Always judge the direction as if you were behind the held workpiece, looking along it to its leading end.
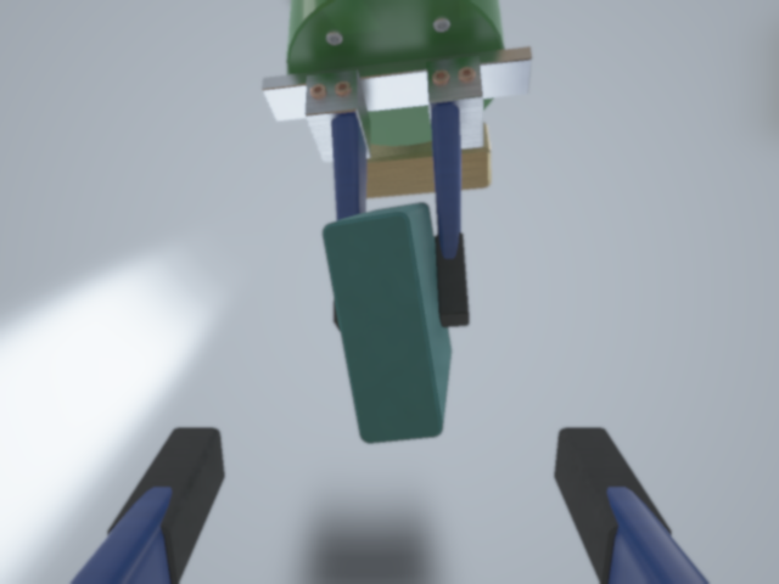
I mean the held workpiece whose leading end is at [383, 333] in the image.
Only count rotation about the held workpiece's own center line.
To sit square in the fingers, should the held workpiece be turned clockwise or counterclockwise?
Counterclockwise

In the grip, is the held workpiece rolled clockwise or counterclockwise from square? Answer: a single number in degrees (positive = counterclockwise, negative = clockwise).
-4
